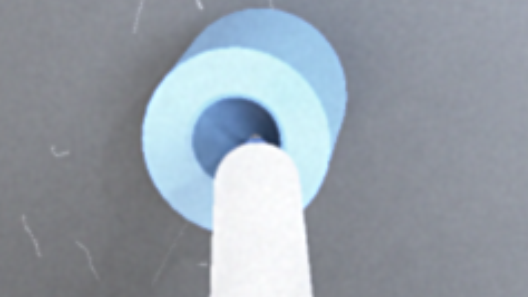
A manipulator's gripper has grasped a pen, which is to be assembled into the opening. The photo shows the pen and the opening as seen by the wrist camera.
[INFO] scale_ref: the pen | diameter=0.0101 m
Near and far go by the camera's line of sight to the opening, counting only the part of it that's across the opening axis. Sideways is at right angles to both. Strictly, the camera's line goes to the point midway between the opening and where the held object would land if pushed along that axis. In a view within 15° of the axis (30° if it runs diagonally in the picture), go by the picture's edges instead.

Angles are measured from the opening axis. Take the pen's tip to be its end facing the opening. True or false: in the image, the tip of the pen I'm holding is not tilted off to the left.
False
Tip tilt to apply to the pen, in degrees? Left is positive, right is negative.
-8.2°
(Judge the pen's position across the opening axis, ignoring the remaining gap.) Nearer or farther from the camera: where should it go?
farther
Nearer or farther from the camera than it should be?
nearer
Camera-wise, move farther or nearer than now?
Farther
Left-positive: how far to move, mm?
2.0 mm
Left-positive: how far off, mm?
-2.0 mm
